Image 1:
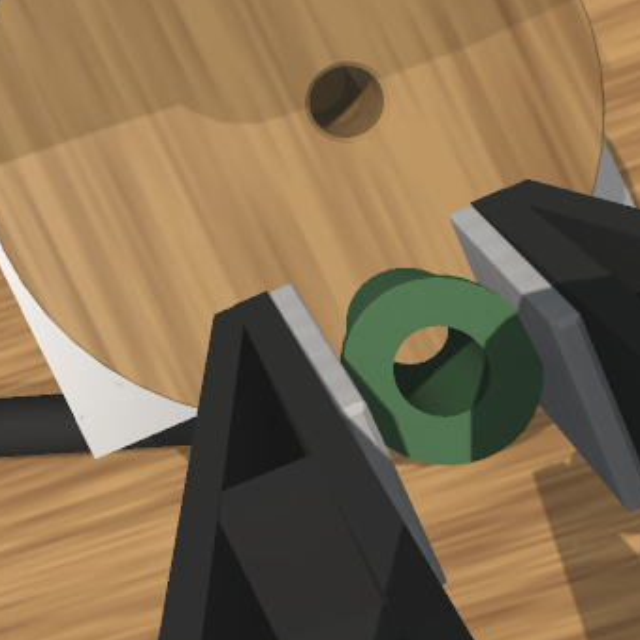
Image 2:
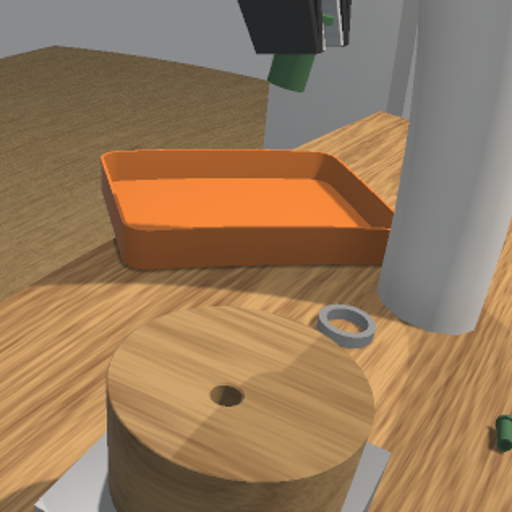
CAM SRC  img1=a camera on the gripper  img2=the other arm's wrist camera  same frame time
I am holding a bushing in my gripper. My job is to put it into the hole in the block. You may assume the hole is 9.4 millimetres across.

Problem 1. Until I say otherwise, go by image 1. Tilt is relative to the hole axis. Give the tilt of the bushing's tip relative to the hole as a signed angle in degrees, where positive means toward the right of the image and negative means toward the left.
+8°
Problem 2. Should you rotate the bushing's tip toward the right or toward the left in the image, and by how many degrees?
Toward the left, 8°
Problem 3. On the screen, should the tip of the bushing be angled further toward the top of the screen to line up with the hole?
Yes
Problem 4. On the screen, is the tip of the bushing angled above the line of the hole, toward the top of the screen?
No
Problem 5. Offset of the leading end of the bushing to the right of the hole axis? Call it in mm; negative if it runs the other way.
-13
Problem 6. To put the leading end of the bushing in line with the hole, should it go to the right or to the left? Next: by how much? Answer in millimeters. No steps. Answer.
13 mm right
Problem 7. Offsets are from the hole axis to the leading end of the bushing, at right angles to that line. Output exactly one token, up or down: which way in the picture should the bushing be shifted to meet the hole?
up
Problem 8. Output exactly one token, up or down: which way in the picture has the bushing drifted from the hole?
down
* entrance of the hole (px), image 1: (347, 102)
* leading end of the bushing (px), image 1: (407, 325)
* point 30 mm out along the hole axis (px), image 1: (406, 137)
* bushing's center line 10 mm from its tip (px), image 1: (423, 347)
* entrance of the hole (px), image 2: (226, 394)
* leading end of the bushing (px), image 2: (285, 85)
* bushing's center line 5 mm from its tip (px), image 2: (291, 65)
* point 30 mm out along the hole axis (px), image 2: (237, 305)
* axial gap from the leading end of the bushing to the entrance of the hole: 85 mm
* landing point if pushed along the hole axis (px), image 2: (248, 368)
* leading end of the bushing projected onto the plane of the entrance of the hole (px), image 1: (243, 149)
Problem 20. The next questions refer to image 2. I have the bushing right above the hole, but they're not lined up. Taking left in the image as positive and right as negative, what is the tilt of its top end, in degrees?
-10°
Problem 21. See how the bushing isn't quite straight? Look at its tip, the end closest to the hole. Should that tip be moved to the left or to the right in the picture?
Right
